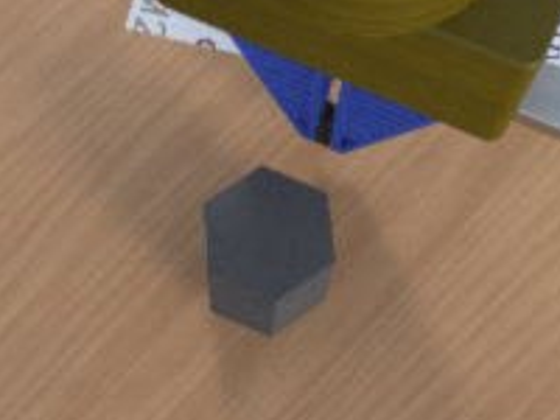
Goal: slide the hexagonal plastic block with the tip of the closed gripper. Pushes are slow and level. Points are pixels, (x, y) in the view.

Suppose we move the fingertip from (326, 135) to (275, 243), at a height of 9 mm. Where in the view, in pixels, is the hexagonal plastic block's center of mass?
(266, 254)

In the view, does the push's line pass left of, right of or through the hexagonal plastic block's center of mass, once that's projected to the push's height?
Through it

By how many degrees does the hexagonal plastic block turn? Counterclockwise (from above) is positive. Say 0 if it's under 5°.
0
